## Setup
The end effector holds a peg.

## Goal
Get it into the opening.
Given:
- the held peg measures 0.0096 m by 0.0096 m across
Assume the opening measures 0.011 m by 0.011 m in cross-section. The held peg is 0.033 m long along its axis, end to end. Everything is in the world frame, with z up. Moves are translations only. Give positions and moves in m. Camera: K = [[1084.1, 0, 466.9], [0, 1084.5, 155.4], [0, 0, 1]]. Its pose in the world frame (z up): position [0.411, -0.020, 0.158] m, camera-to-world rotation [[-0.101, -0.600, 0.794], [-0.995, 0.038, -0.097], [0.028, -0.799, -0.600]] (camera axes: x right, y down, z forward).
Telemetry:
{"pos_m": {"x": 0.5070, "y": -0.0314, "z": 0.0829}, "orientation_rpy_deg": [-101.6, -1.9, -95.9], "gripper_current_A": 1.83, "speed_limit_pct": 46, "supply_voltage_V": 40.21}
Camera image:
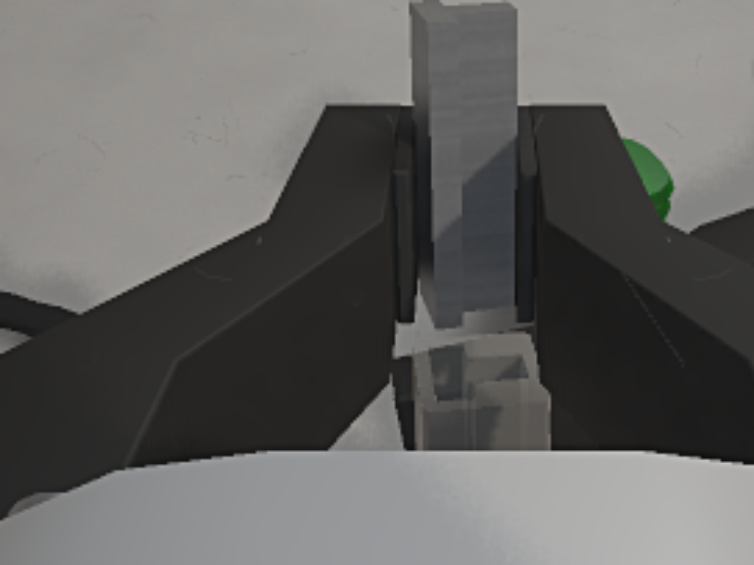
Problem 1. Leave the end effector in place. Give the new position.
{"x": 0.5070, "y": -0.0314, "z": 0.0829}

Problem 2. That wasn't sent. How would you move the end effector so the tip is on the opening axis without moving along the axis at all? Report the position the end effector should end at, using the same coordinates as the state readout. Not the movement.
{"x": 0.5112, "y": -0.0328, "z": 0.0819}
